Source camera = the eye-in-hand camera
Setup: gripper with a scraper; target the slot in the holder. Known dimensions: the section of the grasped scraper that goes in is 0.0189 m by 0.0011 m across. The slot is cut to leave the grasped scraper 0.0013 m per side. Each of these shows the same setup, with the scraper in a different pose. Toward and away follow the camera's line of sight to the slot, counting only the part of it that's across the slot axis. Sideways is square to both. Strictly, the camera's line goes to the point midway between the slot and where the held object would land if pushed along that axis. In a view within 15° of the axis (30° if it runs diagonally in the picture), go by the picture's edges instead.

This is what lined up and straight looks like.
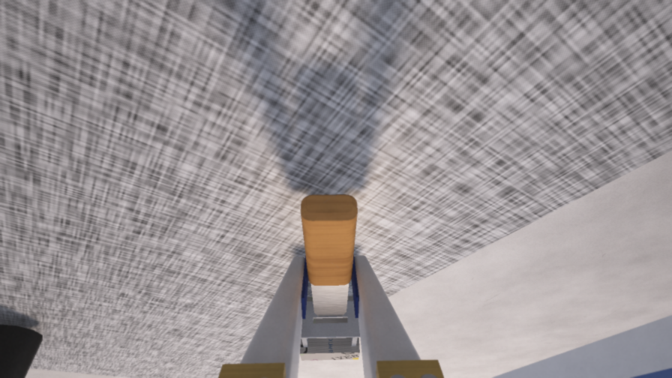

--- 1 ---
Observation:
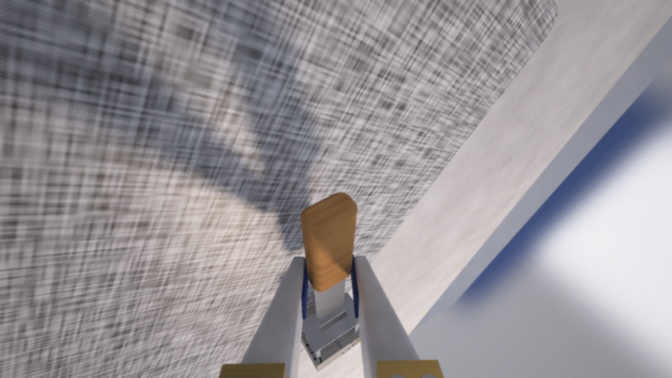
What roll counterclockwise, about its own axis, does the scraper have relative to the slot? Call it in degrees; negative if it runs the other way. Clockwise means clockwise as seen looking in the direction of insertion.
0
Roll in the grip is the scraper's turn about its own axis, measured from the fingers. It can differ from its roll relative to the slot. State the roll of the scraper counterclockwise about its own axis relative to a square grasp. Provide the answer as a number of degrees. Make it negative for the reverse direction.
32
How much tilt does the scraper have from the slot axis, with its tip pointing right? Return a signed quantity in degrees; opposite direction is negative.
0
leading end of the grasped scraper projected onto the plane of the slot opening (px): x=330, y=326

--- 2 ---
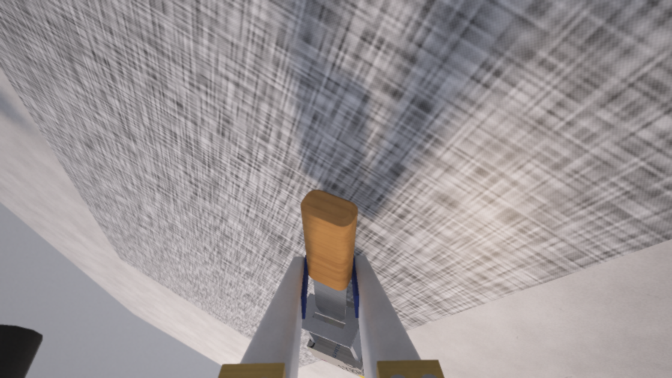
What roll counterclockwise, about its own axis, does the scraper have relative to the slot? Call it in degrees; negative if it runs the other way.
-1
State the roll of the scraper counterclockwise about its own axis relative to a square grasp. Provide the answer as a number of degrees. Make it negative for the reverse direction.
-27
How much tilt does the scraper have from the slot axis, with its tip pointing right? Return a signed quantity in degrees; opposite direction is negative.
-9
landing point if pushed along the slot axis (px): x=331, y=317

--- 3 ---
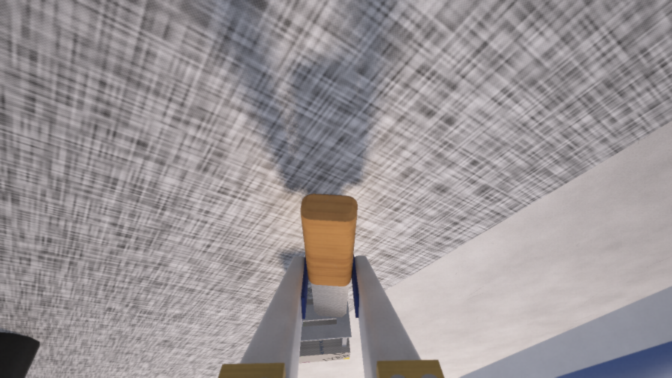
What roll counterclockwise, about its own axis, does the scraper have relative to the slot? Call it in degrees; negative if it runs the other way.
-9
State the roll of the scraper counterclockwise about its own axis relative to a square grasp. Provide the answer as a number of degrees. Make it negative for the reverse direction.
-5
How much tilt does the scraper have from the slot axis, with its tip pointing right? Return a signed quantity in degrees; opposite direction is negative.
0
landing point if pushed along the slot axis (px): x=330, y=322

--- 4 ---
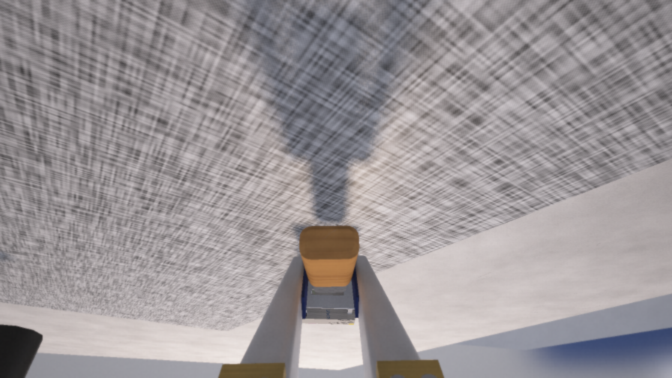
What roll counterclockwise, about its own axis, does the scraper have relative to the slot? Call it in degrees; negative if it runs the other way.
3
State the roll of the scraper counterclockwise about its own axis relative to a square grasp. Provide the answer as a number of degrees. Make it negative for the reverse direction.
0
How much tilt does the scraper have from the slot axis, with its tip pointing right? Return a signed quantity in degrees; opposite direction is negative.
0
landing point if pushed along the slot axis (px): x=330, y=296

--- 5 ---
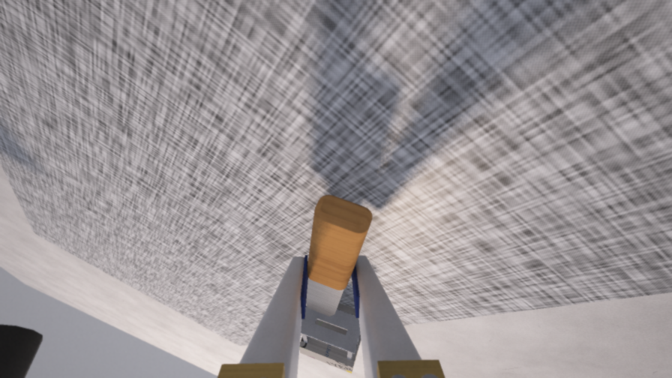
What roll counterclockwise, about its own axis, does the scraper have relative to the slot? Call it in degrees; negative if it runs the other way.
1
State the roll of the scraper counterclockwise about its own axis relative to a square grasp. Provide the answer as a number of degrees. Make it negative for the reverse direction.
-20
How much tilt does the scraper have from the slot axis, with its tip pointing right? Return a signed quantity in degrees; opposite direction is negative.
-6
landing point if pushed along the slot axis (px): x=319, y=322

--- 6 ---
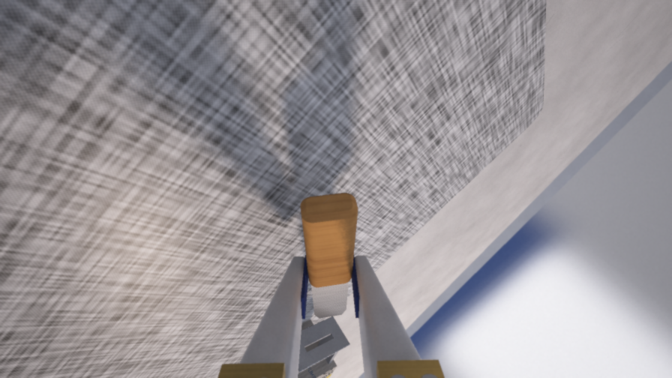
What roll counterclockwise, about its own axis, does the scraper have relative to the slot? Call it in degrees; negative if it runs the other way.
-23
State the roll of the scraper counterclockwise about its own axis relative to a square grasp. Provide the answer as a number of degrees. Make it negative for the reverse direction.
8
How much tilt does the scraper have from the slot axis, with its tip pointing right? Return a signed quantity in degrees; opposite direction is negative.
10
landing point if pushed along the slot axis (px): x=317, y=339

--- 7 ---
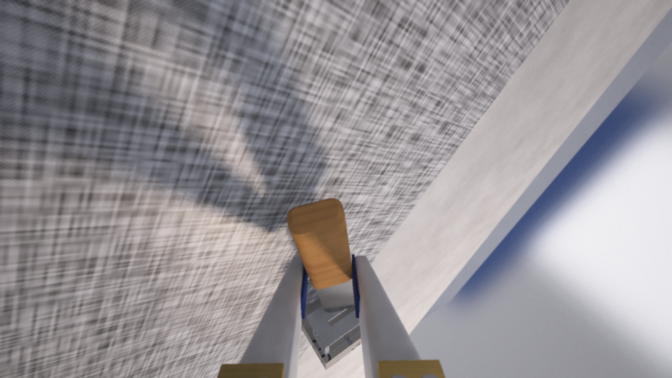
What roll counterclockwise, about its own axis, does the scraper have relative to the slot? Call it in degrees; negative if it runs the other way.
-21
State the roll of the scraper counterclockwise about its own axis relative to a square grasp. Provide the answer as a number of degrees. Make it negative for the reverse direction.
13
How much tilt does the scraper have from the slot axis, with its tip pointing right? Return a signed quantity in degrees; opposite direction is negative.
6
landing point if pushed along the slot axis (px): x=340, y=312
